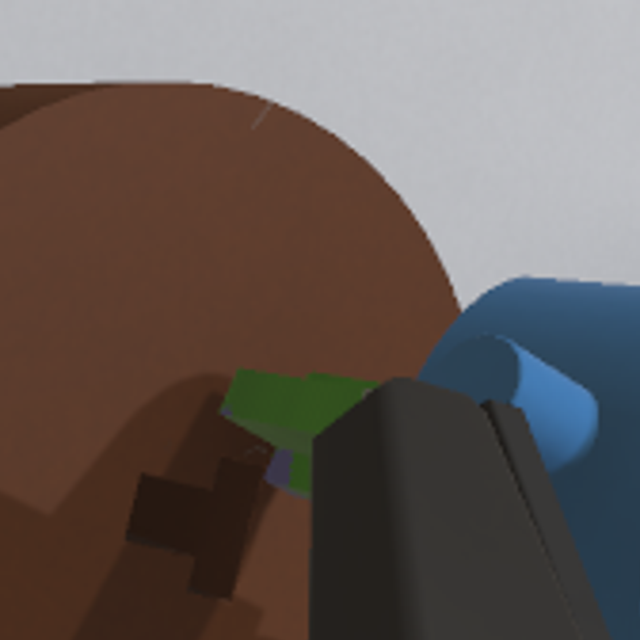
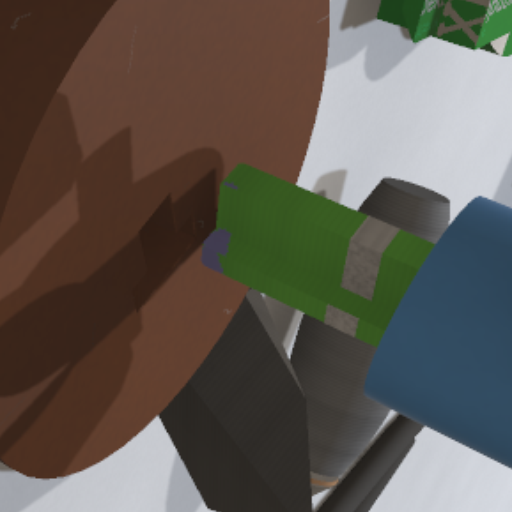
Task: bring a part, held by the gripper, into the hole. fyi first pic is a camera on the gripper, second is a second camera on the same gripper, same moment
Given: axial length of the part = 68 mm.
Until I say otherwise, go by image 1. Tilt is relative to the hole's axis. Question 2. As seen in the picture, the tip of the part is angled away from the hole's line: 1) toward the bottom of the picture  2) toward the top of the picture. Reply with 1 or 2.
1
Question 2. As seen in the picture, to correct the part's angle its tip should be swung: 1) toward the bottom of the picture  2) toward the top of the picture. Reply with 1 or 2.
2
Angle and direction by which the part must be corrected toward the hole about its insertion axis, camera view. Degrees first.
12° counterclockwise
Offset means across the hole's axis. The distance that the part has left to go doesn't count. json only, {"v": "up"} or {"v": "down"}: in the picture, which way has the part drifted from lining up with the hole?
{"v": "up"}
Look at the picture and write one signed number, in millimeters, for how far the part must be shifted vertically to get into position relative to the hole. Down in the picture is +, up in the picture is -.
+7.6 mm
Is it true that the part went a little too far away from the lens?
Yes
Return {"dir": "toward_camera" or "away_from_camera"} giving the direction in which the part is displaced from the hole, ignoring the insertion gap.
{"dir": "away_from_camera"}
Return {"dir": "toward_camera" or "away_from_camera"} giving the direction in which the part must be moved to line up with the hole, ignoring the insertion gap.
{"dir": "toward_camera"}
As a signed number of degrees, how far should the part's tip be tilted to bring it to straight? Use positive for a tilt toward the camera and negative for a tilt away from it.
-3°
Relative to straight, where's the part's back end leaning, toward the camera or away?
It's leaning away from the camera.
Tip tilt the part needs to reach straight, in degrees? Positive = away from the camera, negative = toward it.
+3°
